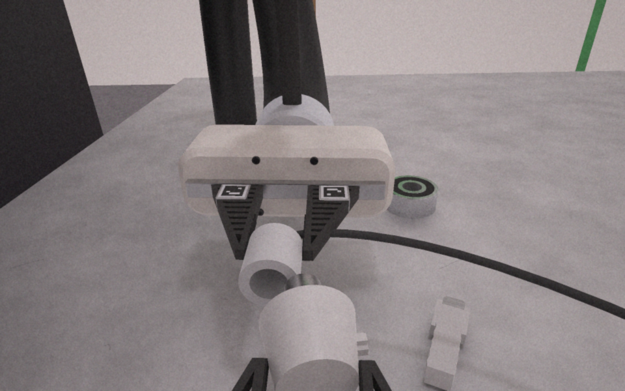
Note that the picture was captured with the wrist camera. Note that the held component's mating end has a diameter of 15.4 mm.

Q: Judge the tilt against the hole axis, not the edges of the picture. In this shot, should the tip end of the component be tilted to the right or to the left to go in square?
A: It should be tilted to the right.
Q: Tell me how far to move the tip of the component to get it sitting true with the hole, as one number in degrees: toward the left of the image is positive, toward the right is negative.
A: -9°
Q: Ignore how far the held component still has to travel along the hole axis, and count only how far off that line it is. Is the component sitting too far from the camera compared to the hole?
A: No
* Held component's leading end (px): [302, 286]
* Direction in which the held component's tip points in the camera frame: [-0.13, -0.51, 0.85]
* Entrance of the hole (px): [269, 284]
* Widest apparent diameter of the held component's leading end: 36 px
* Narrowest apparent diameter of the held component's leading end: 26 px
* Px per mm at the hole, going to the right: 2.4
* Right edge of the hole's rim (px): [288, 286]
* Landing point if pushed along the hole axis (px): [302, 284]
